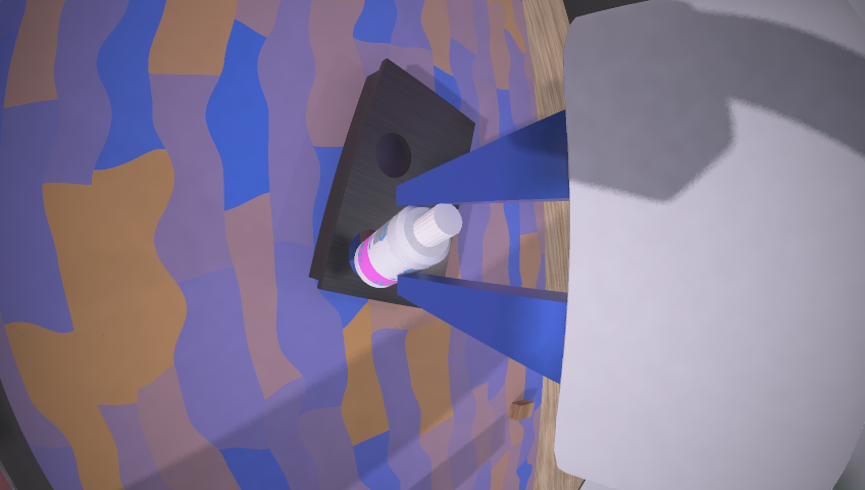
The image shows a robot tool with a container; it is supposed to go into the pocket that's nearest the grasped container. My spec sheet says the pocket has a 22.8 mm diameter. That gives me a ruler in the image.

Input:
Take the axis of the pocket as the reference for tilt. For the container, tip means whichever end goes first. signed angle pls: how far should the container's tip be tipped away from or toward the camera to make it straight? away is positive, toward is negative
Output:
-13°
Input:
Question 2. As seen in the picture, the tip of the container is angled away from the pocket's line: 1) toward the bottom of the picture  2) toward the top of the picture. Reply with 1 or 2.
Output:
1
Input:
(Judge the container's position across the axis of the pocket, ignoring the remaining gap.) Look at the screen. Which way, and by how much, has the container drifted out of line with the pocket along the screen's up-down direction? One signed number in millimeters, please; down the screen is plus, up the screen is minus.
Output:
+4 mm
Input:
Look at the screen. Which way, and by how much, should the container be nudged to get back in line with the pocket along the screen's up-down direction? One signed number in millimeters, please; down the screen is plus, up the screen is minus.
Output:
-4 mm
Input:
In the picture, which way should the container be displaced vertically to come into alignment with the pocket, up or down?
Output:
Up
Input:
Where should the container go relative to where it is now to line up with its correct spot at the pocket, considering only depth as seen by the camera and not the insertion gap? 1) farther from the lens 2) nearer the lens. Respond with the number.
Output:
1
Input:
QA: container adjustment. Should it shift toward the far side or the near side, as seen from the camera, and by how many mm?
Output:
Far side, 5 mm
